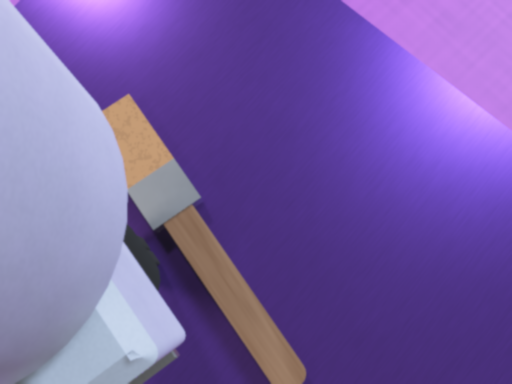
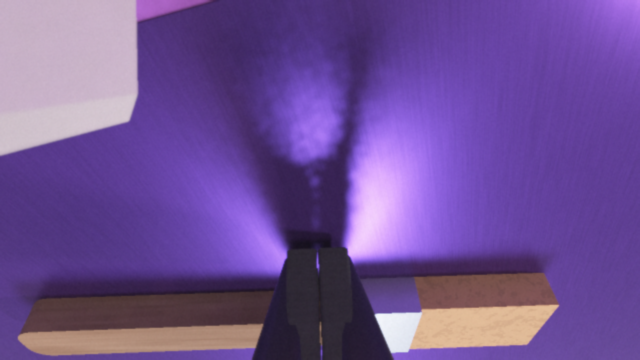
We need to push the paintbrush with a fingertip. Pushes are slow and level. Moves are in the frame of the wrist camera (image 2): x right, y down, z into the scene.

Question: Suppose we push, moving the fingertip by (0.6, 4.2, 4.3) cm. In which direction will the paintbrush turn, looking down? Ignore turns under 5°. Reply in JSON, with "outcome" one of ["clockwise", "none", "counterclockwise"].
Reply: {"outcome": "clockwise"}

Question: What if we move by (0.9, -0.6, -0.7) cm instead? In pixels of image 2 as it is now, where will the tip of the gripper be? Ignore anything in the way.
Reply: (349, 246)
